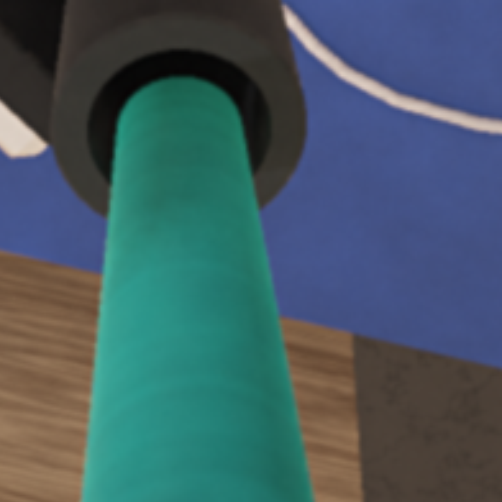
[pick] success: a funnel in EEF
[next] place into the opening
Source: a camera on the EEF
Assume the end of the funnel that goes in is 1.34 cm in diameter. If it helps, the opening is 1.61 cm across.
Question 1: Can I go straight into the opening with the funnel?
Yes. It's lined up and straight, so push it straight in.
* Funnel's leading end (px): (179, 132)
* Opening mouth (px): (179, 131)
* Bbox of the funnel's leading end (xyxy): [117, 77, 240, 185]
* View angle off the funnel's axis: 33 degrees
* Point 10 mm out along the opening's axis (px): (183, 202)

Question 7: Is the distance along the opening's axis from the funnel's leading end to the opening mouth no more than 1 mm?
Yes
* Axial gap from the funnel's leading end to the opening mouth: 0 mm
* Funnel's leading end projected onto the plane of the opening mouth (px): (179, 131)
